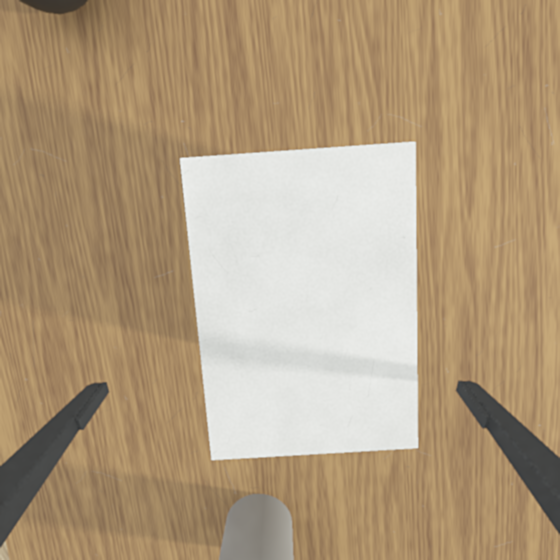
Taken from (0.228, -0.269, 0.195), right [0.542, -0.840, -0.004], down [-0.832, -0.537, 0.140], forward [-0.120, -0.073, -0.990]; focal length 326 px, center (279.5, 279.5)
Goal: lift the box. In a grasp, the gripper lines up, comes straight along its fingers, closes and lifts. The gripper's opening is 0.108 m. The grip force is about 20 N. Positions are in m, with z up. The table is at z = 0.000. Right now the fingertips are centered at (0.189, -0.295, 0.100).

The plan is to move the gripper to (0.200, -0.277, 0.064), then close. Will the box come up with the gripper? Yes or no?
Yes
